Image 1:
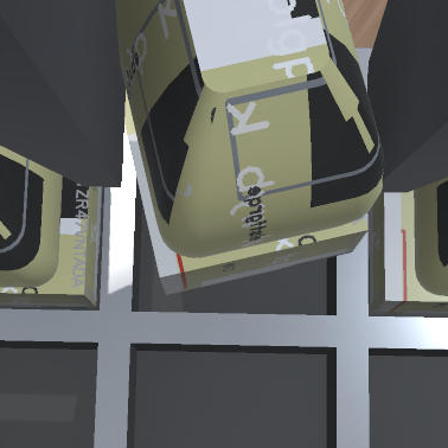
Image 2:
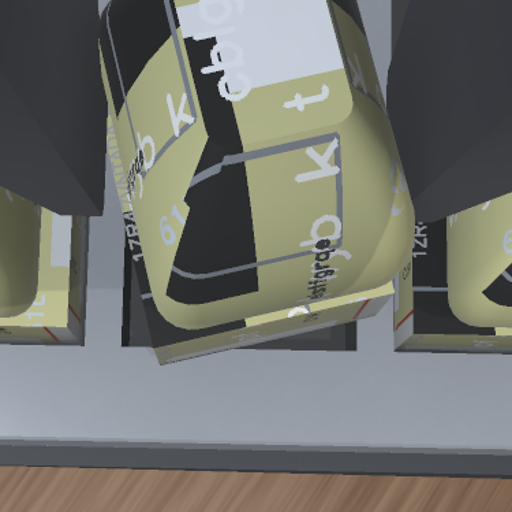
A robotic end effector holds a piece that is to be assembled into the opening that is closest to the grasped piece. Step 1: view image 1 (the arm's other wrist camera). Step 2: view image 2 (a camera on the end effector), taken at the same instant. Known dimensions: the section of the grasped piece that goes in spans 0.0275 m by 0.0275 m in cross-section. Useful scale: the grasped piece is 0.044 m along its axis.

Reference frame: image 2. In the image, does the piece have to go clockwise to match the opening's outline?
Yes.
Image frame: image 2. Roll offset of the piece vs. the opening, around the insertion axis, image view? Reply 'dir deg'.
ccw 14
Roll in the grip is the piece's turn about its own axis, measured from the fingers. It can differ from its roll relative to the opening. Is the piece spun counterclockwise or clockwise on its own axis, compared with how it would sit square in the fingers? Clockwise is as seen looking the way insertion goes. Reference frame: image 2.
counterclockwise
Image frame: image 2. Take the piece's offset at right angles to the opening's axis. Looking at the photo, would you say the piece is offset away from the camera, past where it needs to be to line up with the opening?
No
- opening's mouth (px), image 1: [235, 214]
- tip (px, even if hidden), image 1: [237, 187]
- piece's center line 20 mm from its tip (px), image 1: [241, 128]
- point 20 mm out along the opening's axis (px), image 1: [240, 164]
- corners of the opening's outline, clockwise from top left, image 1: [138, 116], [336, 120], [336, 315], [131, 311]
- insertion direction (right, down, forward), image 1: [0.00, 0.12, 0.99]
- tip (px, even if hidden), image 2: [241, 239]
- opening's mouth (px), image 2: [240, 234]
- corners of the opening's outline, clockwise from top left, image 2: [128, 122], [356, 126], [357, 351], [121, 346]
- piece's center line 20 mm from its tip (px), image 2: [248, 177]
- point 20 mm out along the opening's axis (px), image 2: [246, 175]
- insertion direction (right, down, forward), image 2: [0.00, 0.12, 0.99]
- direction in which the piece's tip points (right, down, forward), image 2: [0.00, 0.12, 0.99]
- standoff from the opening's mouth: 5 mm
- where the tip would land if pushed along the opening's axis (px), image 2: [240, 252]
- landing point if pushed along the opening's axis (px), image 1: [236, 198]
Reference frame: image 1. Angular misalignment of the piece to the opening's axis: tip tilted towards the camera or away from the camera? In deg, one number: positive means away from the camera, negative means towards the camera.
0
